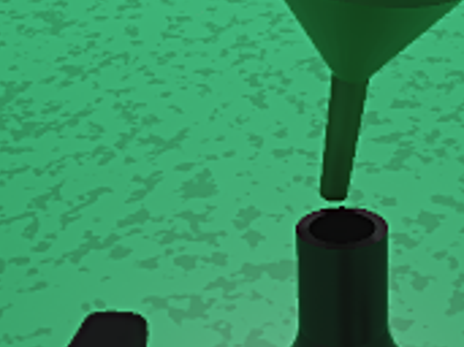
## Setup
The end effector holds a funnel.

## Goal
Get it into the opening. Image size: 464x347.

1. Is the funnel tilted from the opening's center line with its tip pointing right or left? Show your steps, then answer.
Tip at (333, 193)
30 mm back along its center line: (351, 72)
If it were straight, that would be at (330, 58)
The difference has a component of 19.8 px right
At about 5.03 px/mm, that's 19.8 / 5.03 = 3.9 mm
Its back end leans asin(3.9 / 30) = 7° that way, so its tip points left
Final answer: left
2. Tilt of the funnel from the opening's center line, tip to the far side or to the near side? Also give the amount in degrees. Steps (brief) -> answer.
If it were straight, the funnel would be seen about 64° from end-on
It's seen about 52° from end-on
Its back end leans 64 - 52 = 12° to the near side, so its tip points to the far side
Final answer: 12° to the far side
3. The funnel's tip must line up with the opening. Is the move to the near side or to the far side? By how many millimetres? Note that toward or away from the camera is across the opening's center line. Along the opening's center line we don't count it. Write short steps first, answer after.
Tip at (333, 193), opening at (342, 227)
Gap along the axis ≈ 1.5 mm
Pushed straight in, it lands at (333, 199)
Its miss has a component of 27.7 px to the far side
Scale that way ≈ 2.2 px/mm
Offset = 27.7 / 2.2 = 12.6 mm
Final answer: 12.6 mm to the near side
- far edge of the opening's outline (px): (341, 212)
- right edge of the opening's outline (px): (375, 226)
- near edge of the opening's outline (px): (342, 243)
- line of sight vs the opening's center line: 62°
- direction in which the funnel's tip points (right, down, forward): [-0.13, 0.83, 0.54]
